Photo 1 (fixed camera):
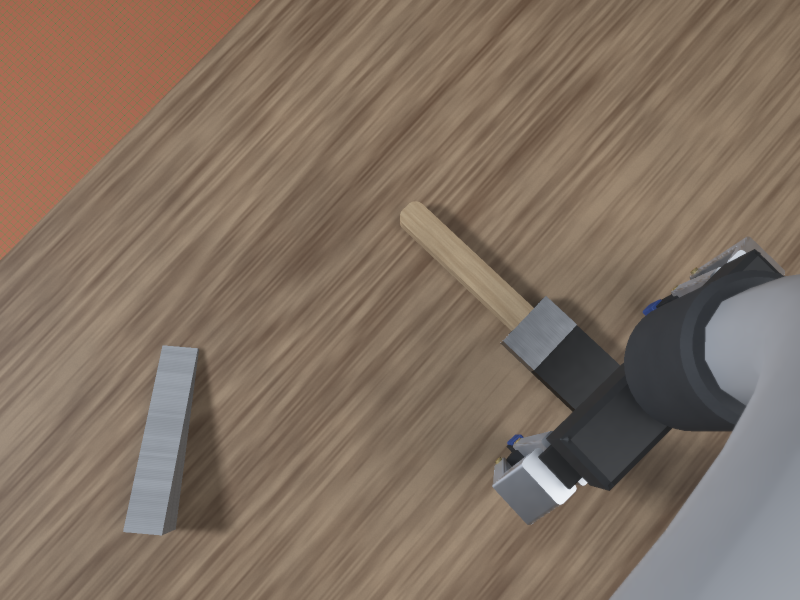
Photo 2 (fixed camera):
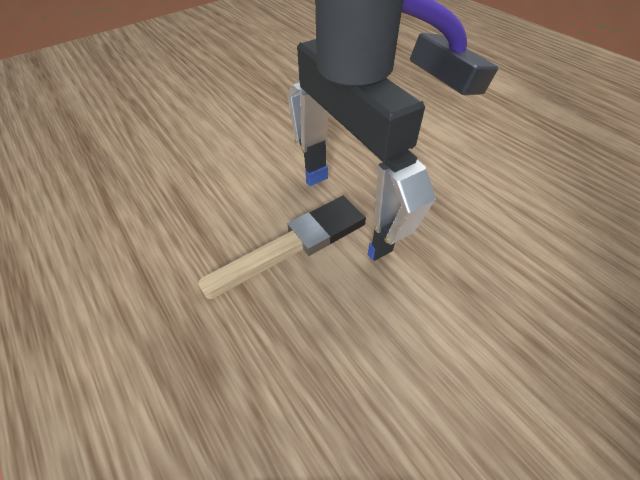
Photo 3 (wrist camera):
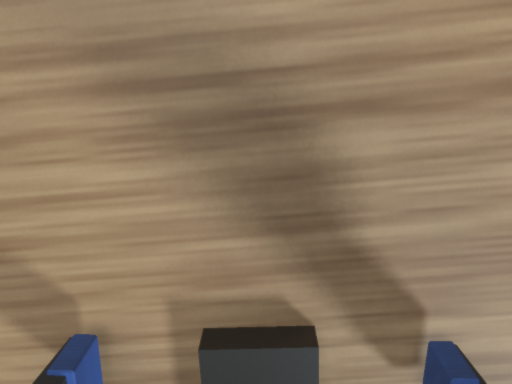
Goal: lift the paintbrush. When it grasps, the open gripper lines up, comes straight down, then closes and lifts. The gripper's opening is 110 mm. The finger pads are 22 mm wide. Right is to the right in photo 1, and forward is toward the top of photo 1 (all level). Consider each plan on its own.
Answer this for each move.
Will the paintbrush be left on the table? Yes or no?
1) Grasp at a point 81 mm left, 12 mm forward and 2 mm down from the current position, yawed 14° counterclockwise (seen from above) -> Yes
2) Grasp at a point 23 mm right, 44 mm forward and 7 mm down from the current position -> Yes
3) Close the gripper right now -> No
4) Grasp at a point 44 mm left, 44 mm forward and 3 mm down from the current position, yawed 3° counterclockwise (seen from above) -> No
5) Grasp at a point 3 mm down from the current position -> No
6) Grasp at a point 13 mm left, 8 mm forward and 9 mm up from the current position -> Yes
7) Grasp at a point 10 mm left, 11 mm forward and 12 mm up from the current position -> Yes
